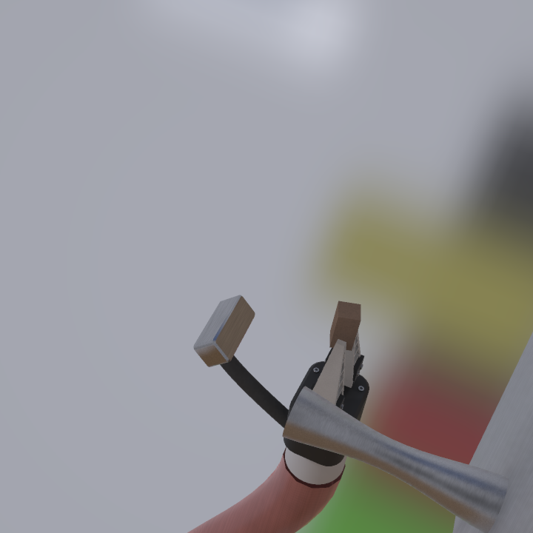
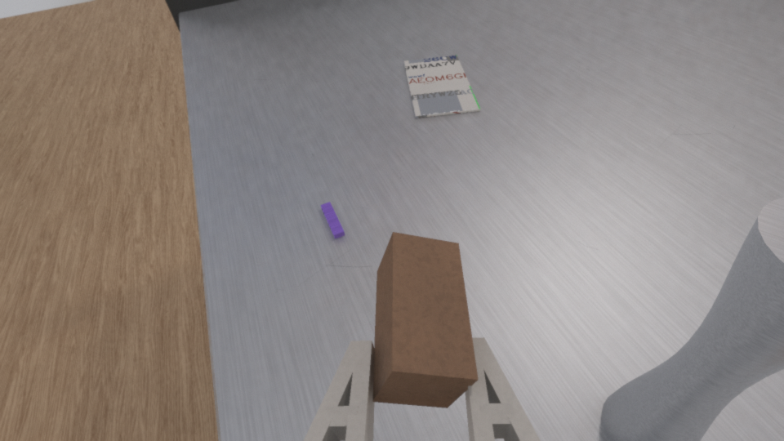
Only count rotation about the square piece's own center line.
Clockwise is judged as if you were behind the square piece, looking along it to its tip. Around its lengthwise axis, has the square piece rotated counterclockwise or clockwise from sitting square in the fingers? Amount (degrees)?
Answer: Clockwise, 19.6°
